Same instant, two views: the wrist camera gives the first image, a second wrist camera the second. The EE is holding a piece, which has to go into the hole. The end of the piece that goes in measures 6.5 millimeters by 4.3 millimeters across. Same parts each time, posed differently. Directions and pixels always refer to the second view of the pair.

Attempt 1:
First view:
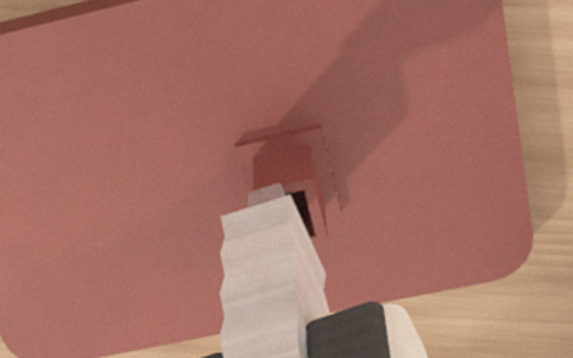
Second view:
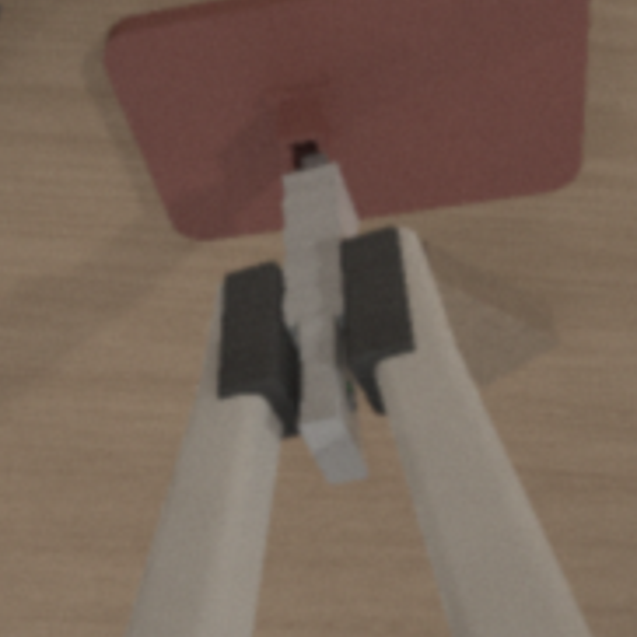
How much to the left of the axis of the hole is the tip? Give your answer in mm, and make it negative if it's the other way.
-2
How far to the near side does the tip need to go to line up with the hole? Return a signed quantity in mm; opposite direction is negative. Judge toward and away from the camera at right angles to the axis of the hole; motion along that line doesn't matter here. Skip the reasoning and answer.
2
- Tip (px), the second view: (319, 168)
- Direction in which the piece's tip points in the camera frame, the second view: [0.02, -0.66, 0.75]

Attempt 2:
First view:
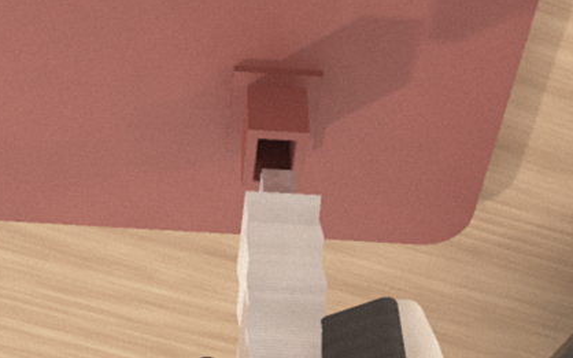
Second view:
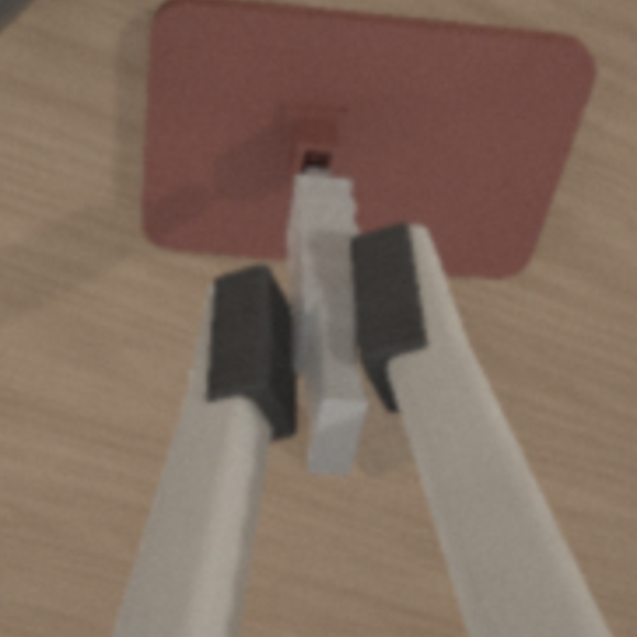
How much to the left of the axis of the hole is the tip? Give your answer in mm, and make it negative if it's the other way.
0
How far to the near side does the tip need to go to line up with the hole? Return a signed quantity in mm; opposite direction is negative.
0
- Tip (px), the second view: (315, 183)
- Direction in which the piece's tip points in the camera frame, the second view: [0.01, -0.58, 0.81]

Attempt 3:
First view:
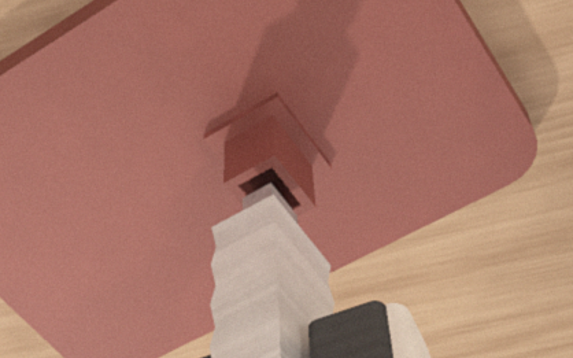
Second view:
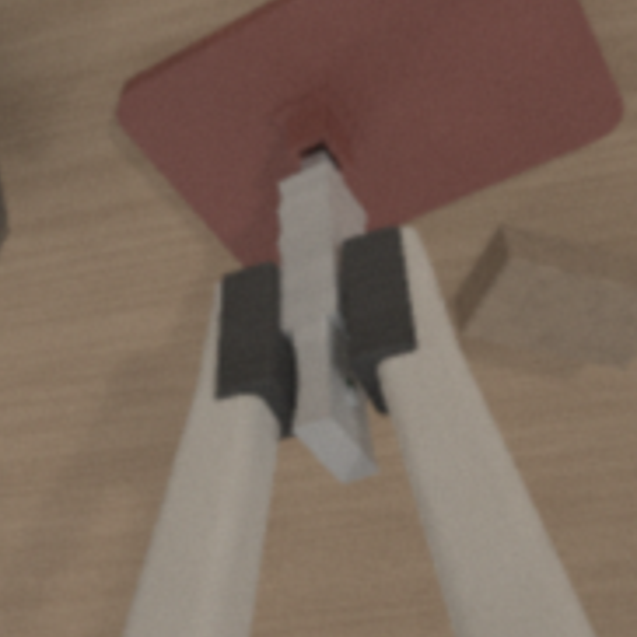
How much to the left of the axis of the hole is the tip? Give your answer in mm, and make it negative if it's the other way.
0
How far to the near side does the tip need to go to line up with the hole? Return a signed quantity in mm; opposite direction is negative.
0
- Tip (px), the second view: (321, 168)
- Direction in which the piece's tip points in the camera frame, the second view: [0.02, -0.66, 0.75]

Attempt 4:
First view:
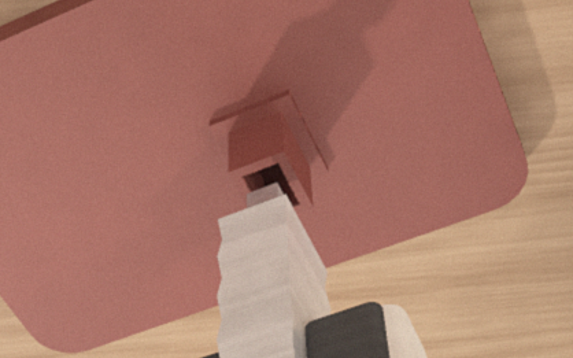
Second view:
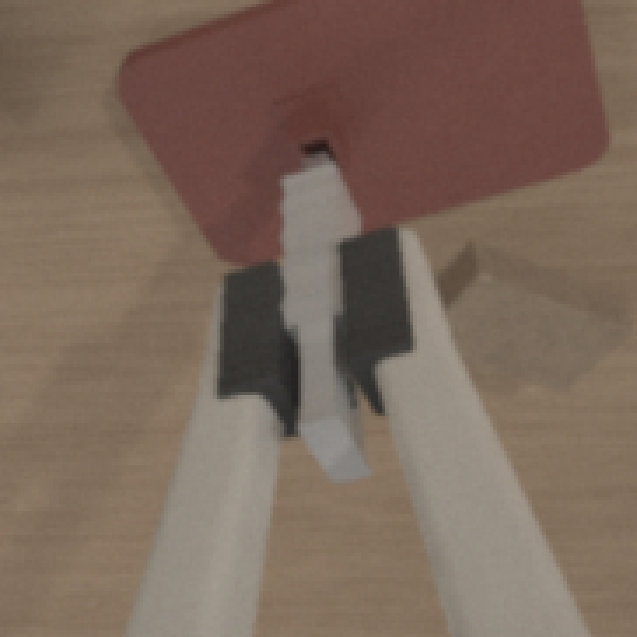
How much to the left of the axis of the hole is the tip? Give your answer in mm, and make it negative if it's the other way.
0
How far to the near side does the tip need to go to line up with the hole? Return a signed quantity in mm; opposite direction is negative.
0
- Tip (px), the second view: (320, 168)
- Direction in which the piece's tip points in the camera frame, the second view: [0.02, -0.66, 0.75]

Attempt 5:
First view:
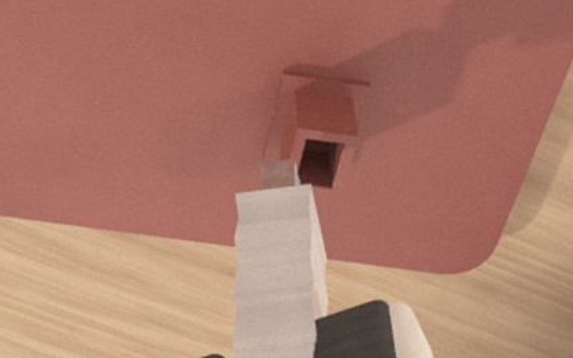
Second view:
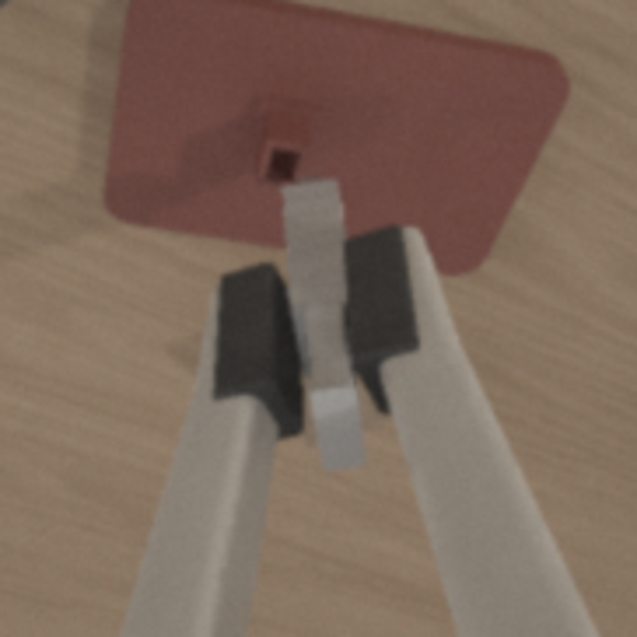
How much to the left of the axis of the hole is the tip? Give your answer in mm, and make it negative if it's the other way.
-5
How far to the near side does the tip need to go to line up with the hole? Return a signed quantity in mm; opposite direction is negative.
2
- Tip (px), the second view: (311, 192)
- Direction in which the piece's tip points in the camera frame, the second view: [-0.01, -0.53, 0.85]
